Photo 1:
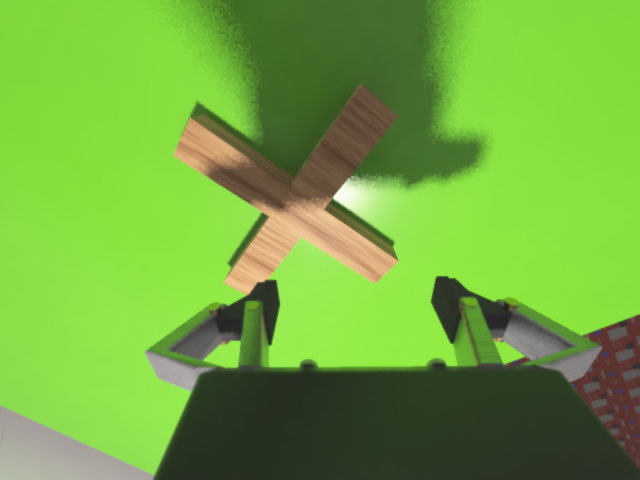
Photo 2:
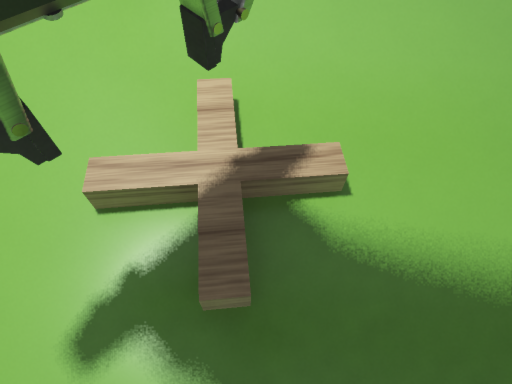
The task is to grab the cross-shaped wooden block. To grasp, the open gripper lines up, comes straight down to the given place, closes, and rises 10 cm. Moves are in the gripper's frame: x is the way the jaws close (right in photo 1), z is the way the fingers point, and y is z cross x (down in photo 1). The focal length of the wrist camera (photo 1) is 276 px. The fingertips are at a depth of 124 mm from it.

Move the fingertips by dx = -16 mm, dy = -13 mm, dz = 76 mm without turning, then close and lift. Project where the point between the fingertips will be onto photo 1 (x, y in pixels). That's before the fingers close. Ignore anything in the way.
(322, 201)

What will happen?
A finger hits the cross-shaped wooden block on the way in.

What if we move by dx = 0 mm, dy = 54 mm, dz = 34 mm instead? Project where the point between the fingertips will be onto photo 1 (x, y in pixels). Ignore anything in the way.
(348, 321)

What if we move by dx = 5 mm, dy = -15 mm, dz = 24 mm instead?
(362, 235)

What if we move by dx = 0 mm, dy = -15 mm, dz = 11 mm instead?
(353, 249)

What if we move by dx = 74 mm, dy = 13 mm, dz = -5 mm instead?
(521, 318)

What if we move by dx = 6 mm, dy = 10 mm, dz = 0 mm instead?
(368, 307)

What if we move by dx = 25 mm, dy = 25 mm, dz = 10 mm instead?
(399, 314)

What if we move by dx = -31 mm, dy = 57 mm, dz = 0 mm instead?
(297, 371)

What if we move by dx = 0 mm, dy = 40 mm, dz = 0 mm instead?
(353, 351)
